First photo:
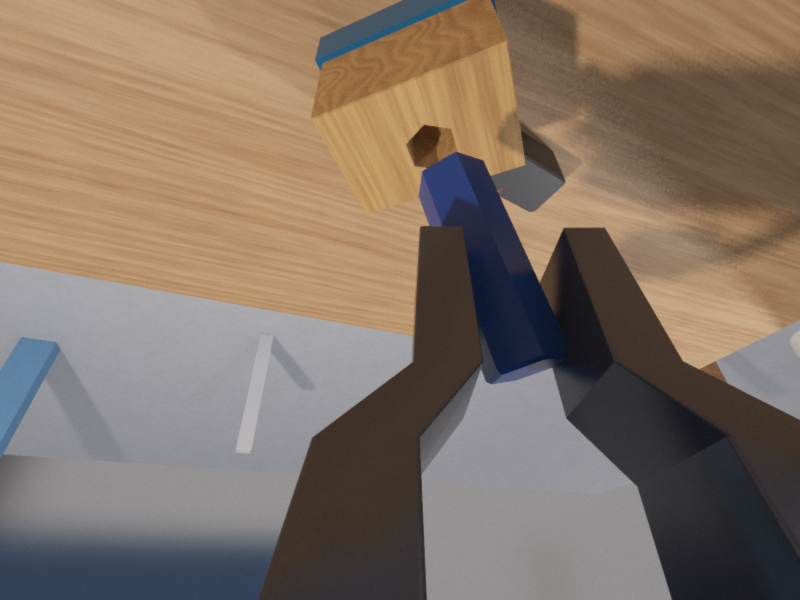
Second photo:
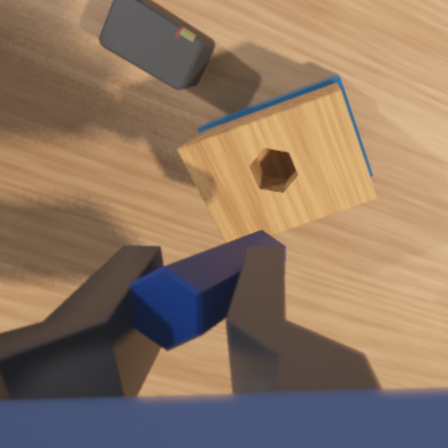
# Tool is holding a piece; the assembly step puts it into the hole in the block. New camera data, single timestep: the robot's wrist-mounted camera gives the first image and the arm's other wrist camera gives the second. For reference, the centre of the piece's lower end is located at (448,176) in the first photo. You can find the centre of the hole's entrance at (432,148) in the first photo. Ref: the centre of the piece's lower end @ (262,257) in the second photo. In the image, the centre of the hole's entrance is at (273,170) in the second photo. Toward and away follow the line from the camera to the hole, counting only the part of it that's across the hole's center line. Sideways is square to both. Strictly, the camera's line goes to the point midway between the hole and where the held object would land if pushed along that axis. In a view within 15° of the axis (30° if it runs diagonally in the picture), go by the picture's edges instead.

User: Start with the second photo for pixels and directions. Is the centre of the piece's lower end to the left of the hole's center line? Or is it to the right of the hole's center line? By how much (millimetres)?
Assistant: 5.0 mm right
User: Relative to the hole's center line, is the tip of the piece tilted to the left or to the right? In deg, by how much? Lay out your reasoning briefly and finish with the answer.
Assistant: Tip at (262,257)
30 mm back along its center line: (209,285)
If it were straight, that would be at (245,315)
The difference has a component of 43.5 px to the left
At about 4.72 px/mm, that's 43.5 / 4.72 = 9.2 mm
Its back end leans asin(9.2 / 30) = 18° that way, so its tip points to the right
So: 18° right
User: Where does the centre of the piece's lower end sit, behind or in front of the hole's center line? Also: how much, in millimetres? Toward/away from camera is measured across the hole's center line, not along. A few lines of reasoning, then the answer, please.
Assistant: The second photo: tip at (262,257), hole at (273,170)
The first photo: tip at (448,176), hole at (432,148)
Let g be the gap along the axis, d the offset away from the second photo's camera, and s the offset to the right in the second photo
s ≈ 5.0 mm
In the second photo it looks 23.8 mm out along the axis: 0.26 g + 0.96 d - 0.06 s = 23.8
In the first photo it looks 6.5 mm out along the axis: 0.54 g - 0.73 d - 0.41 s = 6.5
Solving: g = 36.4 mm, d = 15.2 mm
So: 15.2 mm behind
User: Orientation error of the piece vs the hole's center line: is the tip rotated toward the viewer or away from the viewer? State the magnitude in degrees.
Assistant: 7° away
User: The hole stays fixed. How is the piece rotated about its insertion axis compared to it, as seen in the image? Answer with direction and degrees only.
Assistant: clockwise 22 degrees
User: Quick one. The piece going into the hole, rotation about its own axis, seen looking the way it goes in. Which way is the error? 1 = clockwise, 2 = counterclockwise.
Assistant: 1
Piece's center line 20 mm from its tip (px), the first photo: (478,249)
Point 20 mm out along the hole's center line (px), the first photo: (436,188)
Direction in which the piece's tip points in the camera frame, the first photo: [-0.27, -0.89, 0.38]
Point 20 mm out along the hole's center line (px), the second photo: (267,187)
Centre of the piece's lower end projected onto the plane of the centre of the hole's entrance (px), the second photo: (274,214)
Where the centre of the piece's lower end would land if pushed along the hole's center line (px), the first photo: (437,97)
